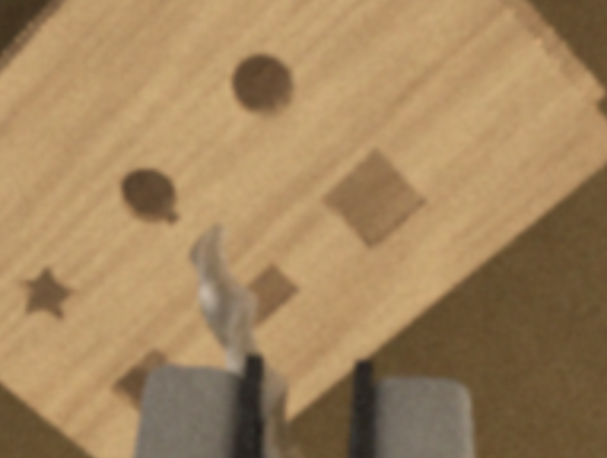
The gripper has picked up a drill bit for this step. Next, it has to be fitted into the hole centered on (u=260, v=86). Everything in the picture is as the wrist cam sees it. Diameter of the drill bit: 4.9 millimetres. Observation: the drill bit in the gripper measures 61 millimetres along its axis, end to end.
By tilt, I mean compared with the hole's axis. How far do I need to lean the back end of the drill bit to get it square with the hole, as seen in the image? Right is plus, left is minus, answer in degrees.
-16°
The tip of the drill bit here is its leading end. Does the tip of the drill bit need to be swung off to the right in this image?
Yes.
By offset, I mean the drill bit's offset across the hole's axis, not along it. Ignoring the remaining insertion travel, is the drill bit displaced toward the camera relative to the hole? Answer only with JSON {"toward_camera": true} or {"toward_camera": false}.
{"toward_camera": false}
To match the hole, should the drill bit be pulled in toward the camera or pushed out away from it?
Pulled in
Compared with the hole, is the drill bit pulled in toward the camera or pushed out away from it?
Pushed out
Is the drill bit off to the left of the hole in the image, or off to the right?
It's off to the left.
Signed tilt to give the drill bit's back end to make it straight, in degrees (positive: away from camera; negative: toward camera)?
-4°
